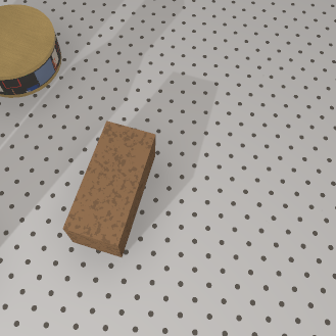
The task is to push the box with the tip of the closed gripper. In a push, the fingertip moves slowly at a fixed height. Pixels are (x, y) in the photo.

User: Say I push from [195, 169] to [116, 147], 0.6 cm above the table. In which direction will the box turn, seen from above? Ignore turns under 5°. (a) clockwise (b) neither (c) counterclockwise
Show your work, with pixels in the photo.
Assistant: In the photo, it goes mostly left.
The center of mass is at [114, 188]. Projected to the push's height, it's at [115, 194].
The push's line passes above the center of mass.
Pushing left, above the center of mass, turns it counterclockwise.
Answer: c
